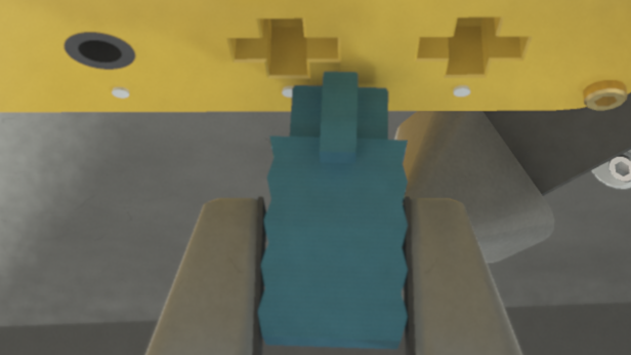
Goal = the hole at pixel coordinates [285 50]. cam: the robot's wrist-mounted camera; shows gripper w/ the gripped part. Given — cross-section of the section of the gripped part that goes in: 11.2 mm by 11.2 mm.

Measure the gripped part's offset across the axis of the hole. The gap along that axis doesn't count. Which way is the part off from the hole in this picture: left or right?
right
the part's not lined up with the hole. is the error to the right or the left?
to the right
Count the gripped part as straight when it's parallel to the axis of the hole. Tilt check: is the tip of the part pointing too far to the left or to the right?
right
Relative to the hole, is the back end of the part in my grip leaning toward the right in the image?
No
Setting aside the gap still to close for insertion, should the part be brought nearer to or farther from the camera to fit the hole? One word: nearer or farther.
nearer
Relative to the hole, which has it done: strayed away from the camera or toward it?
away
